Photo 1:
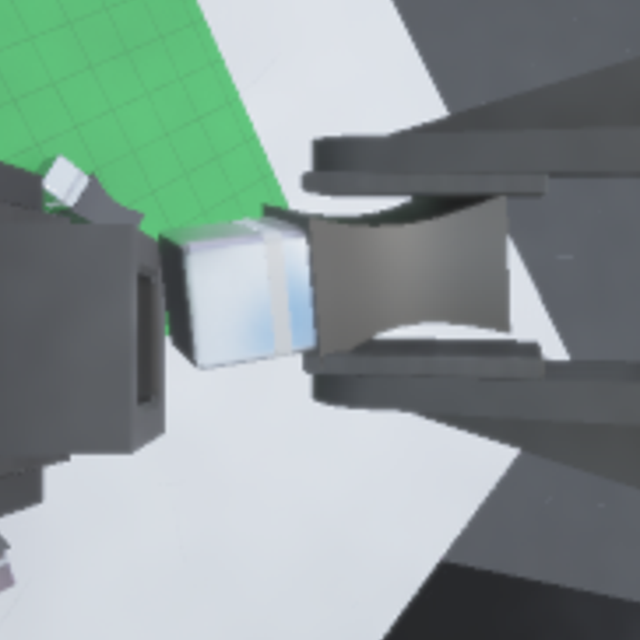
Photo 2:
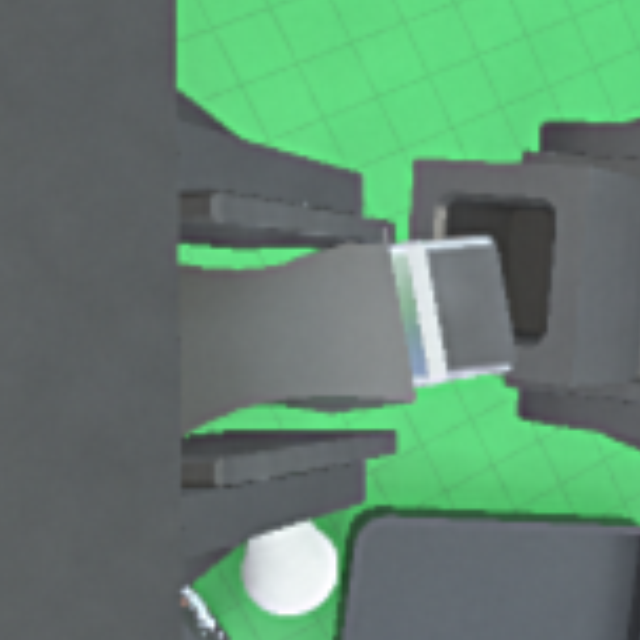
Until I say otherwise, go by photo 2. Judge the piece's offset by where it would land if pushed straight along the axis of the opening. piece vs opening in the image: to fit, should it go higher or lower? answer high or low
high

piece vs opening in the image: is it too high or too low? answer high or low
low

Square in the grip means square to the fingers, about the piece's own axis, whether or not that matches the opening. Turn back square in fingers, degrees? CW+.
+6°

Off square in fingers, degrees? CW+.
-6°

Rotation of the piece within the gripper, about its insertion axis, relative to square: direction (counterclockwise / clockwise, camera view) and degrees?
counterclockwise, 6°

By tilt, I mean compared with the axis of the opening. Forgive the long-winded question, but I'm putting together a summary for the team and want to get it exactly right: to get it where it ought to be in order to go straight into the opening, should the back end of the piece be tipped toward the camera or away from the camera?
Toward

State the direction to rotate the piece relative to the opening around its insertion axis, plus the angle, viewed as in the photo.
clockwise, 14°

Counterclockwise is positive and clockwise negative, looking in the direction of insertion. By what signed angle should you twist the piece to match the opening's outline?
-14°

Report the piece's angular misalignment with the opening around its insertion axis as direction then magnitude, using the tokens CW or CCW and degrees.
CCW 14

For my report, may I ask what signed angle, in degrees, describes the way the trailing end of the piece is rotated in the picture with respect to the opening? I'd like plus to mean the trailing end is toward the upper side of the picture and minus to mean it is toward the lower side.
-8°

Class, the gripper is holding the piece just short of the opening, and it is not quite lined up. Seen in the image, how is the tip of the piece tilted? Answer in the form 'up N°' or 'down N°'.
up 8°
